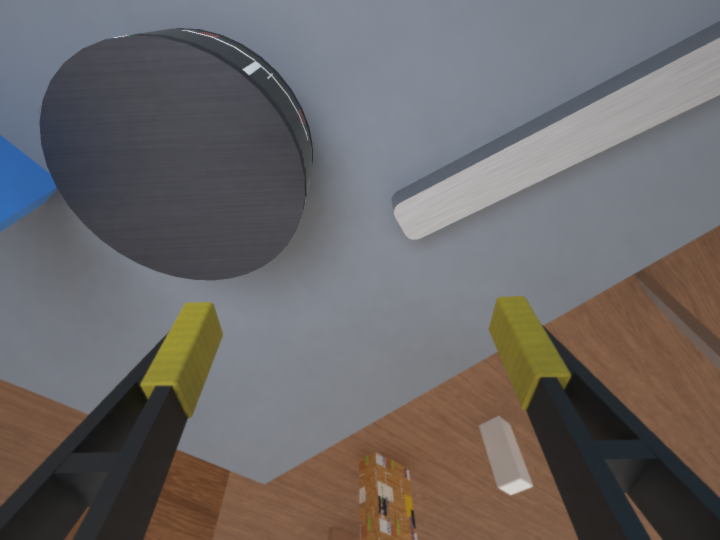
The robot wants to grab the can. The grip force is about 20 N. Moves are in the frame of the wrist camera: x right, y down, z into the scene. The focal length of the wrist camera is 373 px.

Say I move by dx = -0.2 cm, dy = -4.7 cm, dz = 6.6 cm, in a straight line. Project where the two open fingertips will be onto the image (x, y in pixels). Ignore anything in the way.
(273, 188) and (434, 185)

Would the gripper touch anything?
Yes
